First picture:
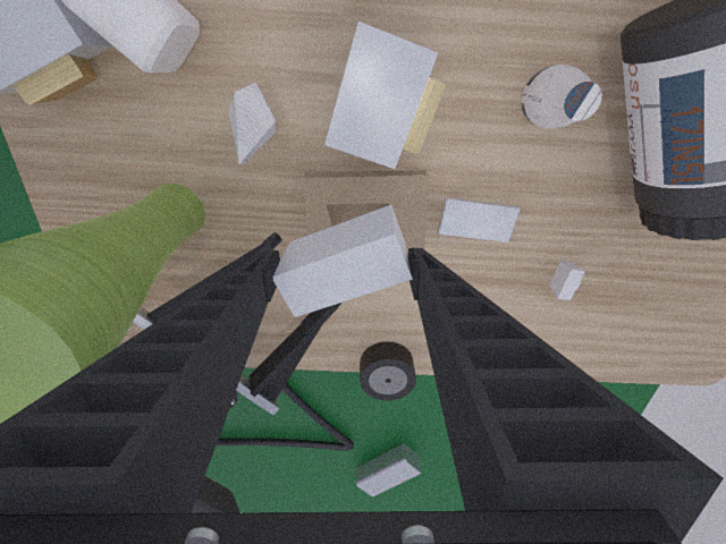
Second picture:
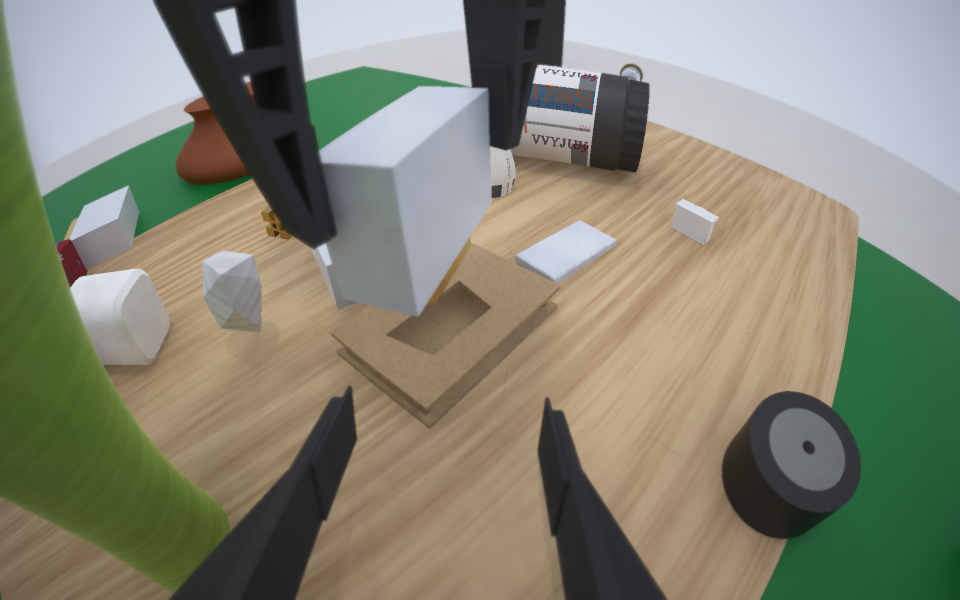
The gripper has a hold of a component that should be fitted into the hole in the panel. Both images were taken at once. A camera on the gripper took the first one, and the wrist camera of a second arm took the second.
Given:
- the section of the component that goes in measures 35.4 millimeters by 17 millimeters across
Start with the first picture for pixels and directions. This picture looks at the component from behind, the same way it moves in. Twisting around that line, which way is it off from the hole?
Counterclockwise.

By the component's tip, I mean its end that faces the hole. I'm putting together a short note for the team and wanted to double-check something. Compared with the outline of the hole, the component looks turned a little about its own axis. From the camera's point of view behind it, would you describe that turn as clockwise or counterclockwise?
Counterclockwise

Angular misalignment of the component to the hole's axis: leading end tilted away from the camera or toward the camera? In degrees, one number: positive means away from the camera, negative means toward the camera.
+1

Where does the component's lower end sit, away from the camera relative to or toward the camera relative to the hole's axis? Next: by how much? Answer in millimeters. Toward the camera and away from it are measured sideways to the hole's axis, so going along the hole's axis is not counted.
Away, 1 mm

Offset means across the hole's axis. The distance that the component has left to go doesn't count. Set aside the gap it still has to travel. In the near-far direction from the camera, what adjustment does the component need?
Move it nearer the camera.

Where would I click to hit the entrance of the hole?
(358, 218)

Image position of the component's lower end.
(348, 235)

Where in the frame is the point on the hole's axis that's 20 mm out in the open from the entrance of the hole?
(357, 231)

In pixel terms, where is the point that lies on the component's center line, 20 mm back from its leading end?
(346, 250)

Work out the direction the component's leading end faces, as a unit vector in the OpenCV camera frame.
[0.04, -0.46, 0.89]

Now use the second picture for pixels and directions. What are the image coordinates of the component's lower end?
(429, 270)

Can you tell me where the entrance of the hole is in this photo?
(443, 317)

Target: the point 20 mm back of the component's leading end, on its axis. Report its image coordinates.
(421, 214)

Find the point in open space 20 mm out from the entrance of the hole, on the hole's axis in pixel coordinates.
(440, 272)

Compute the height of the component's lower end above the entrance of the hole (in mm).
24 mm

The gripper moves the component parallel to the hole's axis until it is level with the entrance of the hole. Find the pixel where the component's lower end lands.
(434, 326)

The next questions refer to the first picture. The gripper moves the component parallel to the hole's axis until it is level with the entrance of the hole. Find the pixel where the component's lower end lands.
(349, 219)

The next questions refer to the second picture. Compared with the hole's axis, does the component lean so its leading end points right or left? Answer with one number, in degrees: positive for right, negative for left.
+2

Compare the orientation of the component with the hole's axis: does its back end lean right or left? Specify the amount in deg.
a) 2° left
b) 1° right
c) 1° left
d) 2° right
a
